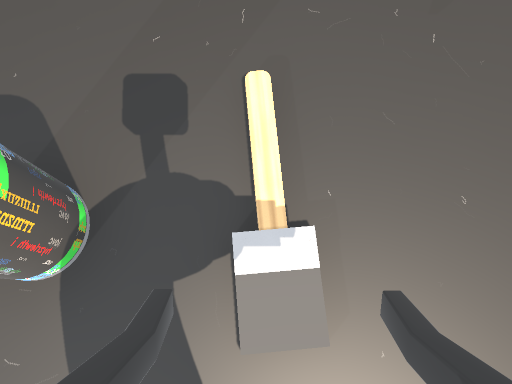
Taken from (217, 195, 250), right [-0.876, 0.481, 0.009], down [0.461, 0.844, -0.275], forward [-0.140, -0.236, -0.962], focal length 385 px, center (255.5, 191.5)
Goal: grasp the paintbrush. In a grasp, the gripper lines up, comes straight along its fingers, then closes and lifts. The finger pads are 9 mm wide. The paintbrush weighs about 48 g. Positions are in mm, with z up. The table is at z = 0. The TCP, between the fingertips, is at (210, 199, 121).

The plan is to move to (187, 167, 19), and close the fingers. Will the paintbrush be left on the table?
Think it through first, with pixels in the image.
Open fingertips: (218, 235) and (328, 236)
Their height above the table: 19 mm
Way in: clear.
Between the pads: nothing. They close 4 mm short of it.
Answer: Yes

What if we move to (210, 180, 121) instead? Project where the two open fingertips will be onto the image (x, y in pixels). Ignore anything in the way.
(147, 248) and (348, 249)

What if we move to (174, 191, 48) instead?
(255, 252) and (383, 253)

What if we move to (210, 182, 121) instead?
(150, 254) and (352, 256)

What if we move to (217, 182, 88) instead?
(154, 272) and (316, 274)
